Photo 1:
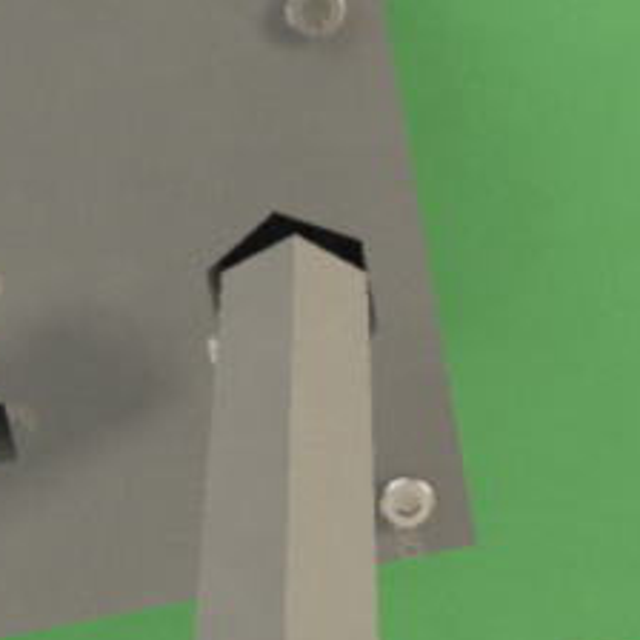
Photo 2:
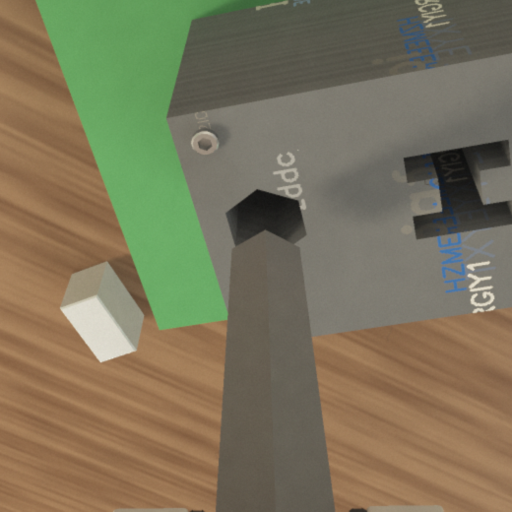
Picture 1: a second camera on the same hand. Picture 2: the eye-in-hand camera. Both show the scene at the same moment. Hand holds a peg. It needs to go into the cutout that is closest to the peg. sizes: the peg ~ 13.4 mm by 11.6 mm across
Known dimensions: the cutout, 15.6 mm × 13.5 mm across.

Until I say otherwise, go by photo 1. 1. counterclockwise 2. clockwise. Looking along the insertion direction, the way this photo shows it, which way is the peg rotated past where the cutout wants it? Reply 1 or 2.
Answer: 2

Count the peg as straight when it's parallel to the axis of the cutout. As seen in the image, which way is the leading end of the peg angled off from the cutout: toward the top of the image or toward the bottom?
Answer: top

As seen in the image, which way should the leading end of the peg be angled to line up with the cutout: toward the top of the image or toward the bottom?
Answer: bottom

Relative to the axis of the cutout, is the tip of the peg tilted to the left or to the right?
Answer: Right

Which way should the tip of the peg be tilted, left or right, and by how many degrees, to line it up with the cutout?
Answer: Left, 2 degrees

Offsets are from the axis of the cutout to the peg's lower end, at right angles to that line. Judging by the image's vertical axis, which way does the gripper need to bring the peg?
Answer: Down
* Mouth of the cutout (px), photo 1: [292, 301]
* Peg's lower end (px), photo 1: [294, 310]
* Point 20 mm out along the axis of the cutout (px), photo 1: [298, 363]
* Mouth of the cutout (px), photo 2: [266, 224]
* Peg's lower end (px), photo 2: [266, 266]
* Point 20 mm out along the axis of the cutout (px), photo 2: [264, 297]
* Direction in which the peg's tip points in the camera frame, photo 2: [-0.01, -0.27, 0.96]
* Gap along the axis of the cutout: 10.0 mm
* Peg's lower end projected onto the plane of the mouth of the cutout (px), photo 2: [267, 231]
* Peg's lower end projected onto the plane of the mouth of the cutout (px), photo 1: [291, 281]

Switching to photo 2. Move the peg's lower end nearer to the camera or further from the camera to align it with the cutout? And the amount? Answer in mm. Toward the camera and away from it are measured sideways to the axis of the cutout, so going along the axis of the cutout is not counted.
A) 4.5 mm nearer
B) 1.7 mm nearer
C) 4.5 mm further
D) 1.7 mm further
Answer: B

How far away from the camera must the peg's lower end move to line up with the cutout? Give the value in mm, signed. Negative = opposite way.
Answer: -1.7
